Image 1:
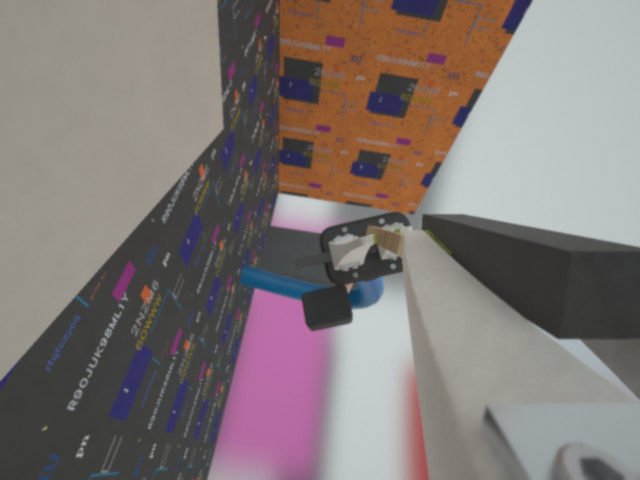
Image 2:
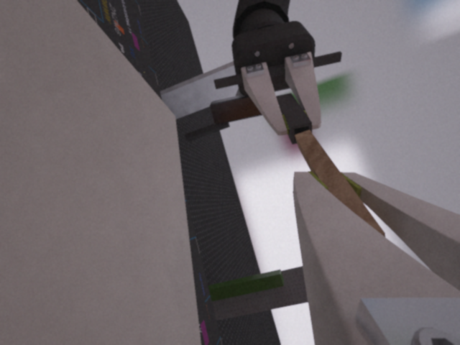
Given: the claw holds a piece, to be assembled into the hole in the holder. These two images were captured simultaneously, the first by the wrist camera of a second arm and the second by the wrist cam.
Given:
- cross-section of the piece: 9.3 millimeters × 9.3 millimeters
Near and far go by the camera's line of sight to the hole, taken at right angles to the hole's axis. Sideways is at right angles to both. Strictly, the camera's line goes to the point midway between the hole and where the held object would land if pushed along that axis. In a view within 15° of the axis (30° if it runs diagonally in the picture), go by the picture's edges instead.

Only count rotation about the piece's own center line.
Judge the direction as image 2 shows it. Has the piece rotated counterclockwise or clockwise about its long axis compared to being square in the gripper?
Counterclockwise

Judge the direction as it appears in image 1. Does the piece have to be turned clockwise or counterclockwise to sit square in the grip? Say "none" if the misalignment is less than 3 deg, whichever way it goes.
Counterclockwise

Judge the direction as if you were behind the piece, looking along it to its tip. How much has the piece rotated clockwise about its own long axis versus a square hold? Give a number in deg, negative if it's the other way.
-23

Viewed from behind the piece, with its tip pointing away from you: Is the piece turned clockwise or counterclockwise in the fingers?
Counterclockwise
